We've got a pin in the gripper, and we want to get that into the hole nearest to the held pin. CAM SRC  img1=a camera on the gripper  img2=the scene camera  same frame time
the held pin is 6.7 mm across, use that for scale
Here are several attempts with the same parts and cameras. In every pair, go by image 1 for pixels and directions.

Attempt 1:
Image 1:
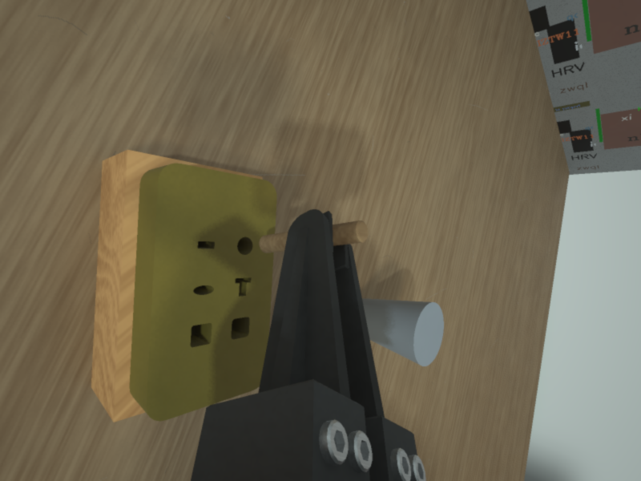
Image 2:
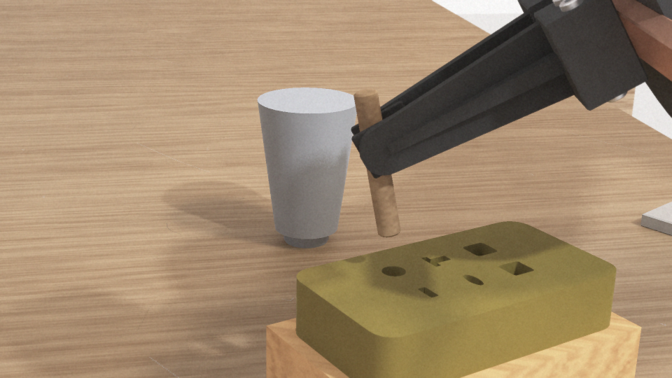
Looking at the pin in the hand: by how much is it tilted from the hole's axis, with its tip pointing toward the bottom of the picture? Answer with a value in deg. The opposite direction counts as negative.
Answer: 9
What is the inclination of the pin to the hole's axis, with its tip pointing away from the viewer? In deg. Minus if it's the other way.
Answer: -6
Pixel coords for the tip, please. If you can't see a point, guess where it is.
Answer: (264, 244)
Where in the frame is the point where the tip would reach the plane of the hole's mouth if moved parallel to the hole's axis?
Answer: (247, 242)

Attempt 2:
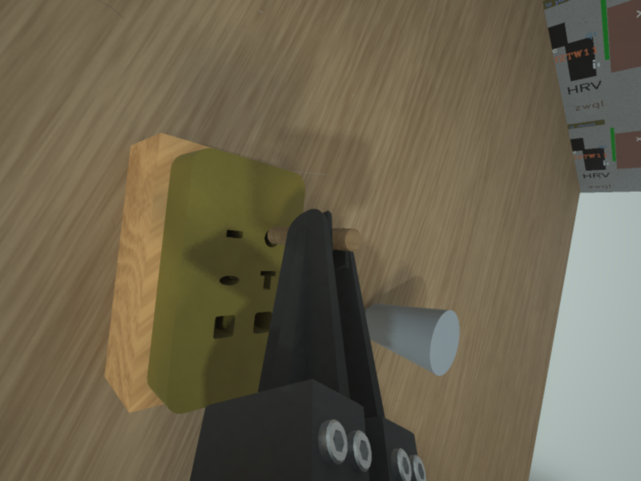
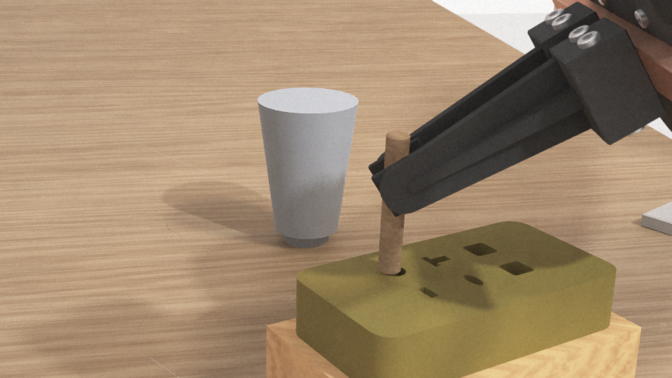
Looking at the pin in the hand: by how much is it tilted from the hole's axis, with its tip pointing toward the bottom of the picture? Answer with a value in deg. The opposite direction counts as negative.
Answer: 1
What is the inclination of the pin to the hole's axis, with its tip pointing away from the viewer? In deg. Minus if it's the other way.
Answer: 4
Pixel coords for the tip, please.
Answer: (274, 235)
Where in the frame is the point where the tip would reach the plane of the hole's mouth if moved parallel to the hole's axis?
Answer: (273, 234)
